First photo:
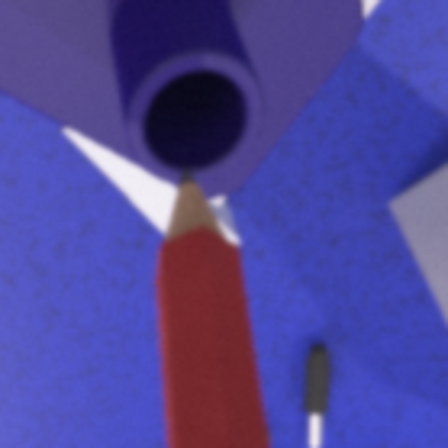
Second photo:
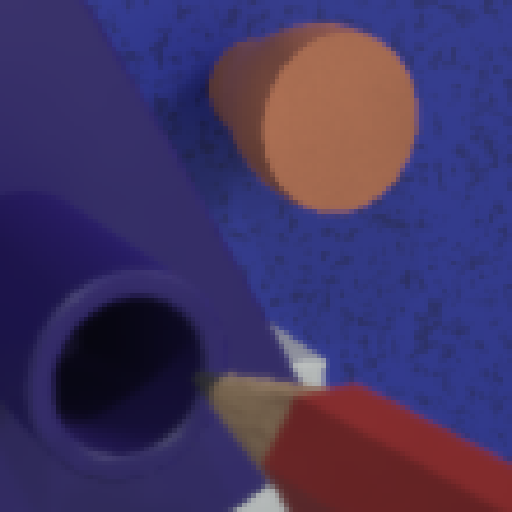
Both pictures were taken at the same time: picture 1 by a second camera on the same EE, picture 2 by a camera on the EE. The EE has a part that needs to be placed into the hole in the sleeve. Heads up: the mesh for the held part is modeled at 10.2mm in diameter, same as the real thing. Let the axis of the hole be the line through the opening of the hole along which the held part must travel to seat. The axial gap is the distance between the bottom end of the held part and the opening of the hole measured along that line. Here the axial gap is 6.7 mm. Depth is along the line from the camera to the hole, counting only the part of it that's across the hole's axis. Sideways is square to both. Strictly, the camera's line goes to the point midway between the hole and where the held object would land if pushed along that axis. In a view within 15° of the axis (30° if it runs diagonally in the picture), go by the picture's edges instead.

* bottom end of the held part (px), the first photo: (186, 172)
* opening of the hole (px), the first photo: (195, 123)
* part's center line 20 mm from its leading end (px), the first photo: (197, 274)
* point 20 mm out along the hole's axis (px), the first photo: (219, 206)
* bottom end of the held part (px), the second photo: (199, 378)
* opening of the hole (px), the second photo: (130, 378)
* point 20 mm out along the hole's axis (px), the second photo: (236, 471)
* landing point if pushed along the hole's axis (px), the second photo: (165, 352)
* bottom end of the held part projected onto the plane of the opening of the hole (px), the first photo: (179, 146)

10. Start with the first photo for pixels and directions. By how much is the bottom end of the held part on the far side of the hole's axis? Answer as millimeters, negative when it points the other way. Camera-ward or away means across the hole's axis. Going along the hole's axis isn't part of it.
2.3

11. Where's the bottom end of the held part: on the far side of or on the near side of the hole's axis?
far side

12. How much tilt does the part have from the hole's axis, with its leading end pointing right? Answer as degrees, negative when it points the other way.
4

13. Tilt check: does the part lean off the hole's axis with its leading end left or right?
right

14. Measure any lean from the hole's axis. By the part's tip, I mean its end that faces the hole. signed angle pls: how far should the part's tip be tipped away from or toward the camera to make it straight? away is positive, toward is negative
+3°
